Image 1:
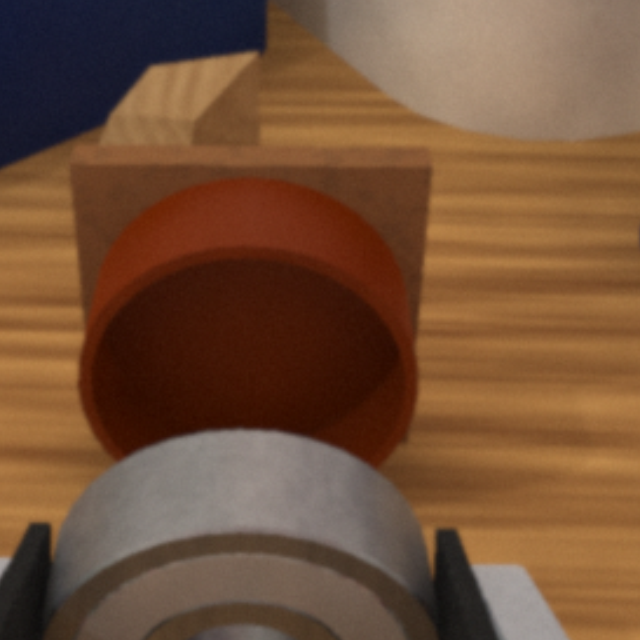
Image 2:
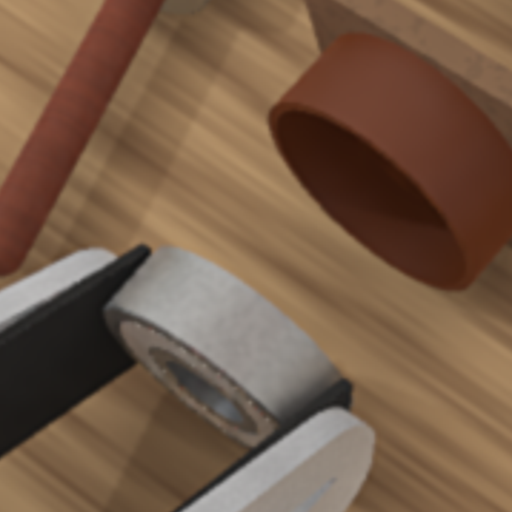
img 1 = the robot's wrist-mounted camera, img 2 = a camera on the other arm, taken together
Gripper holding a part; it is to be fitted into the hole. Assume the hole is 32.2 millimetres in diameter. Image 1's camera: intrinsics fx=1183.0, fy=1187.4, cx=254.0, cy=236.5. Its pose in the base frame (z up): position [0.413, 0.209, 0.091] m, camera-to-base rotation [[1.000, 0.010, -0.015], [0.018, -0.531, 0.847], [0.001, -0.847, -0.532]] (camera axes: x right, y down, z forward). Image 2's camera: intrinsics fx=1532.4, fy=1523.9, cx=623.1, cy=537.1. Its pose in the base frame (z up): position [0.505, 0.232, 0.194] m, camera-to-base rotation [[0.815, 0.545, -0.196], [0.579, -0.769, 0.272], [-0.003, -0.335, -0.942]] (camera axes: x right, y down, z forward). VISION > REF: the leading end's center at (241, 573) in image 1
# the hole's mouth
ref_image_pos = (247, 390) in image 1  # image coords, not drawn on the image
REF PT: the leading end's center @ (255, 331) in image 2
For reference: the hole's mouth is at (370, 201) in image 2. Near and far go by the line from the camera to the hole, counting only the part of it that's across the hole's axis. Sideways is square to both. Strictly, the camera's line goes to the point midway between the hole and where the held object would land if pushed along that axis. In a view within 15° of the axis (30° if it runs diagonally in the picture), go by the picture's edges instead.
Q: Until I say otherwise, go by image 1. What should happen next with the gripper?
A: It's lined up and straight, so push it straight in.
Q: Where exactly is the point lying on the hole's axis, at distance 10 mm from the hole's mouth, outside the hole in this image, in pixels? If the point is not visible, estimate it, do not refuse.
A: (245, 457)
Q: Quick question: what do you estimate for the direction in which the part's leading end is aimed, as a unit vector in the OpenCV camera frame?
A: [-0.01, -0.52, 0.85]
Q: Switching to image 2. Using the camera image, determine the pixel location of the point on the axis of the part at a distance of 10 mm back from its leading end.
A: (206, 388)
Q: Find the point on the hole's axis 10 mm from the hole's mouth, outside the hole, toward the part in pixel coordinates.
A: (324, 254)
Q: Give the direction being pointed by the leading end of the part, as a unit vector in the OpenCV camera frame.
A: [0.56, -0.78, 0.28]
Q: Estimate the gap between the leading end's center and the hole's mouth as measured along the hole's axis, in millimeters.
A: 24.3
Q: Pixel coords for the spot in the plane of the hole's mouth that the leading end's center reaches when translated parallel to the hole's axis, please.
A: (370, 201)
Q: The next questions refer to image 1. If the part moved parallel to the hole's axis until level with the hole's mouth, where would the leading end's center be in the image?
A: (247, 389)
